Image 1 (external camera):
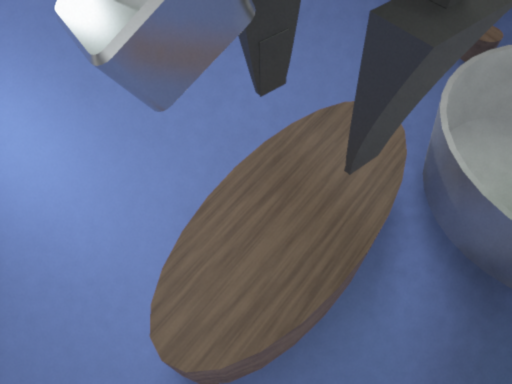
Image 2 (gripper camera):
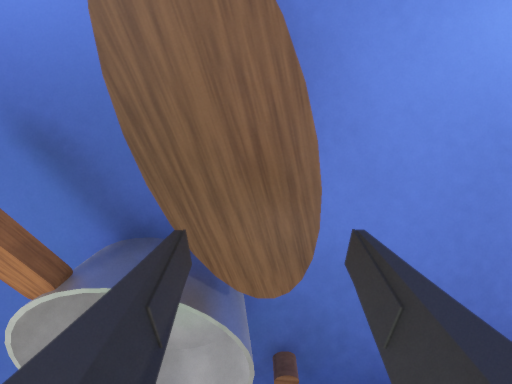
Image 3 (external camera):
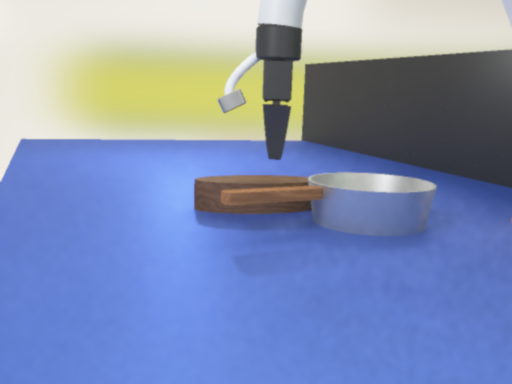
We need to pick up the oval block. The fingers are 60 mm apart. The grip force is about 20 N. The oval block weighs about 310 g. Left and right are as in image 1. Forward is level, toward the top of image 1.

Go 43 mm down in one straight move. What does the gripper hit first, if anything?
The oval block
